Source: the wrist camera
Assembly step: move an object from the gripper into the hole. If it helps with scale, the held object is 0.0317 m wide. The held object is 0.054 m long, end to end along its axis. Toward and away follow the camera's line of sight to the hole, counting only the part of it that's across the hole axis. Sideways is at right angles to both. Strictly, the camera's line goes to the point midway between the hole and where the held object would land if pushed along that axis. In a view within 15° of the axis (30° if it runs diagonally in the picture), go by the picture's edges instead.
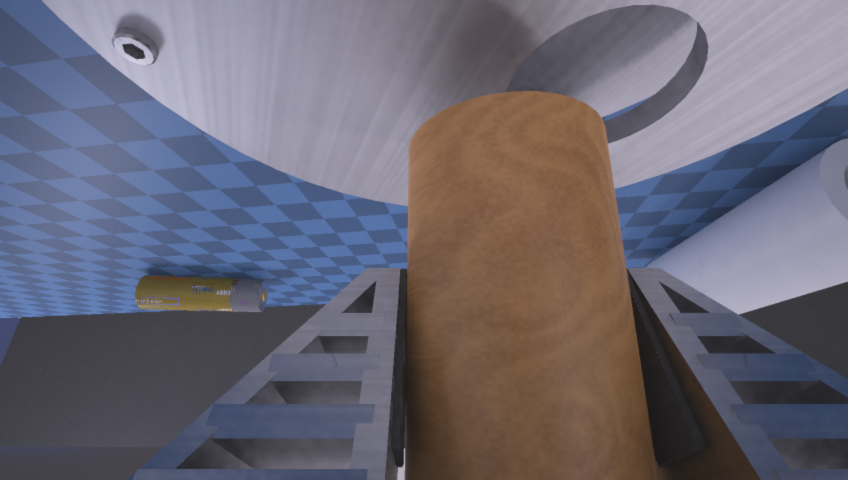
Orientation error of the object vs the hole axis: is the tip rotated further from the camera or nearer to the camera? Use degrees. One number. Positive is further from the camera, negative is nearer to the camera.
-7
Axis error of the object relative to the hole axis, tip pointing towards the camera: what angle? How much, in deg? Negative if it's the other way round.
7
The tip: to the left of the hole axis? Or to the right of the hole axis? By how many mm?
left, 17 mm
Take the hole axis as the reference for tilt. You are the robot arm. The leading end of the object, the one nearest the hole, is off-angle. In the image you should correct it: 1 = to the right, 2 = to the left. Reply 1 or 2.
2
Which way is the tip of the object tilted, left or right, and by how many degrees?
Right, 3 degrees
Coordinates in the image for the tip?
[502, 151]
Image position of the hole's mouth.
[597, 93]
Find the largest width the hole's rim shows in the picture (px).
217 px
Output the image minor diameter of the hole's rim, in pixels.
125 px
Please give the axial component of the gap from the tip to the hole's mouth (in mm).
10 mm
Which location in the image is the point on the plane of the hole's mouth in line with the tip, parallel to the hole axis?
[497, 105]
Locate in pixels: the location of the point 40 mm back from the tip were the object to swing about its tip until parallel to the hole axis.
[530, 411]
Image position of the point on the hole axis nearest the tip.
[608, 140]
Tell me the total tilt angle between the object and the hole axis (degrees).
8°
